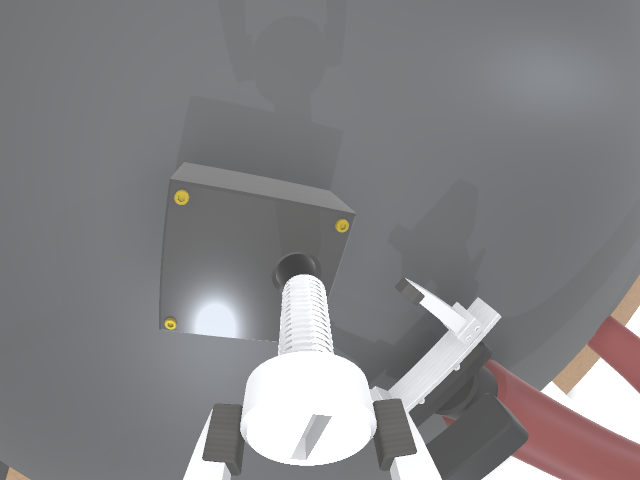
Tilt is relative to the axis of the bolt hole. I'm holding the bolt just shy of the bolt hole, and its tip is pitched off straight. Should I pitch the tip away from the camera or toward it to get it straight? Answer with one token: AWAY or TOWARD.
TOWARD
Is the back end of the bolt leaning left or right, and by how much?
Left, 11.4°
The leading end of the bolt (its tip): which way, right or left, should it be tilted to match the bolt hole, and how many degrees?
Left, 11.4°
